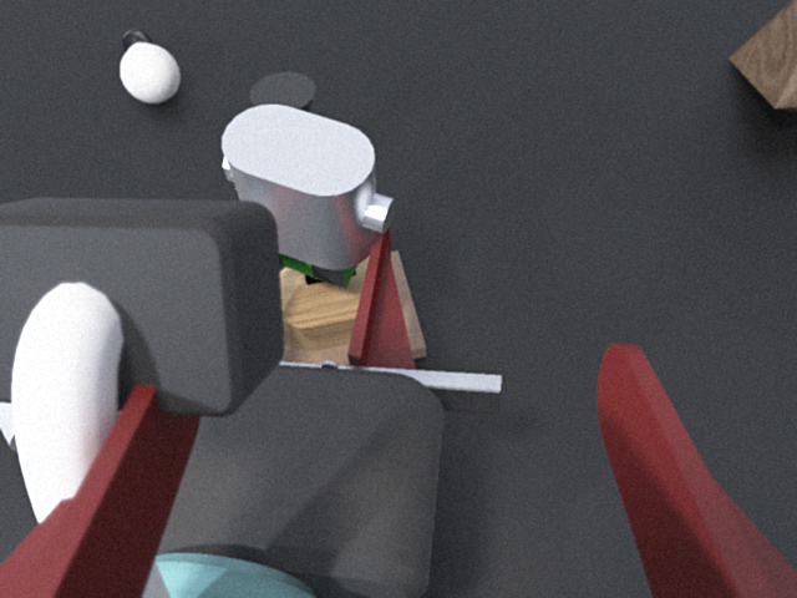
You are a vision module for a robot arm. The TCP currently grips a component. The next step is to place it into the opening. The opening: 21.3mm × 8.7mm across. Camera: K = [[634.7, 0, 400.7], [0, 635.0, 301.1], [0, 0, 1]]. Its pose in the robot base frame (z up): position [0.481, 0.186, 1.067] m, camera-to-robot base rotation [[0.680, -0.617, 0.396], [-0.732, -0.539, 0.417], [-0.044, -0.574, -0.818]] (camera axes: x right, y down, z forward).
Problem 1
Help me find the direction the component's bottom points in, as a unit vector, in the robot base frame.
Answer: [0.05, 0.13, -0.99]
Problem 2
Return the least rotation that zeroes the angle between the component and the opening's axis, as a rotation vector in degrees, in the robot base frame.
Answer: [-7, 3, 0]
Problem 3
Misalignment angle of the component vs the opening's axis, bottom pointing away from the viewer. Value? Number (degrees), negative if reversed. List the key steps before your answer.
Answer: Bottom at (321, 271)
50 mm back along its center line: (307, 197)
If it were straight, that would be at (300, 183)
The difference has a component of 13.8 px toward the viewer
At about 2.05 px/mm, that's 13.8 / 2.05 = 6.7 mm
Its tail end leans asin(6.7 / 50) = 8° that way, so its bottom points away from the viewer
So: 8
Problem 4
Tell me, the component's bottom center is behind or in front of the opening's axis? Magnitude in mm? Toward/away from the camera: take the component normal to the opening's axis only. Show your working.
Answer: Bottom at (321, 271), opening at (330, 272)
Gap along the axis ≈ 1.8 mm
Pushed straight in, it lands at (322, 274)
Its miss has a component of 0.2 px toward the viewer
Scale that way ≈ 1.89 px/mm
Offset = 0.2 / 1.89 = 0.1 mm
So: In front, 0.1 mm
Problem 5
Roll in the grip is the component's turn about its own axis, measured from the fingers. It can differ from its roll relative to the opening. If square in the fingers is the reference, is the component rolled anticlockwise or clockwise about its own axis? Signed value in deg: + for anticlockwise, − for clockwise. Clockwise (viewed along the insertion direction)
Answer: -15
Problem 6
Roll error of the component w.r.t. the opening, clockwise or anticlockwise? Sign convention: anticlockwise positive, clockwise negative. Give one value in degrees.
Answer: -34
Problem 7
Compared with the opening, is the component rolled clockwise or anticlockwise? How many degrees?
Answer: Clockwise, 34°
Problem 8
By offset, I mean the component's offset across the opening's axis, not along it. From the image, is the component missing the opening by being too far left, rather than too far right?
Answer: Yes
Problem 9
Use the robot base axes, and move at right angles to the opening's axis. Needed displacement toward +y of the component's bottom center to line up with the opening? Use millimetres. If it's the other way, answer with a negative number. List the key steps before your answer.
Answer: Move to the right ≈ 3.3 mm, along [0.84, -0.54, 0.00]
Move away from the viewer ≈ 0.1 mm, along [0.54, 0.84, 0.00]
y: 3.3 × -0.54 + 0.1 × 0.84 = -1.7 mm
So: -1.7
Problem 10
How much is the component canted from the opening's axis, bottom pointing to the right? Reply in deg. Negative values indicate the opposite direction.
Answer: -1
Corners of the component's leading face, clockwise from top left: (304, 257), (345, 272), (338, 286), (297, 271)
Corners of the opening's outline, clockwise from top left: (303, 269), (353, 259), (357, 275), (306, 285)
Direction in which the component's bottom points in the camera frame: [-0.01, 0.47, 0.88]
